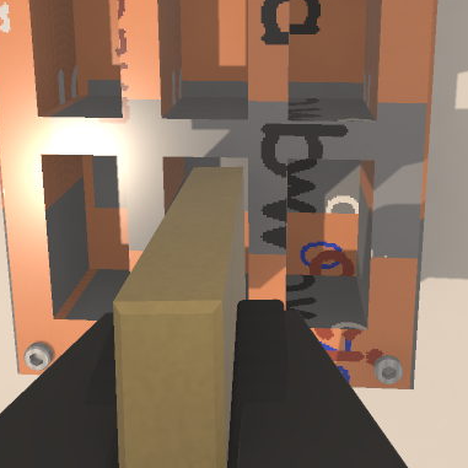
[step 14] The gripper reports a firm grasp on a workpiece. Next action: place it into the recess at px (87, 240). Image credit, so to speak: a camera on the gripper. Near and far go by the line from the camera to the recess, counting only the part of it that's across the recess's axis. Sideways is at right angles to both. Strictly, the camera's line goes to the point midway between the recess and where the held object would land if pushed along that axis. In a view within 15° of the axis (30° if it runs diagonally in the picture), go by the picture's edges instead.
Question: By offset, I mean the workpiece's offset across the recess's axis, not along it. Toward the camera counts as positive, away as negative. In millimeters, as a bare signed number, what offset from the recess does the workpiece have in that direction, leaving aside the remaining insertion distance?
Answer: 14.6
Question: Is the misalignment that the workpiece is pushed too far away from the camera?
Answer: No
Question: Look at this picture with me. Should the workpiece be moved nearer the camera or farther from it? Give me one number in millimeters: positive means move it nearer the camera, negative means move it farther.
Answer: -14.6 mm
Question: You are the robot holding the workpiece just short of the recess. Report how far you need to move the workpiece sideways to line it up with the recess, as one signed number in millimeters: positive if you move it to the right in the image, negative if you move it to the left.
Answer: -21.8 mm
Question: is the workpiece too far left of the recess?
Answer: no
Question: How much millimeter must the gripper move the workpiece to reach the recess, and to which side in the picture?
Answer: 21.8 mm to the left
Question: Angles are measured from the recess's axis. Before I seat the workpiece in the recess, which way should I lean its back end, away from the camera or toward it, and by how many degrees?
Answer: Away from the camera, by 8 degrees.
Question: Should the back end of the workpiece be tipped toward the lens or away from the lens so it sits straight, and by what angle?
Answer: Away from the lens, 8°
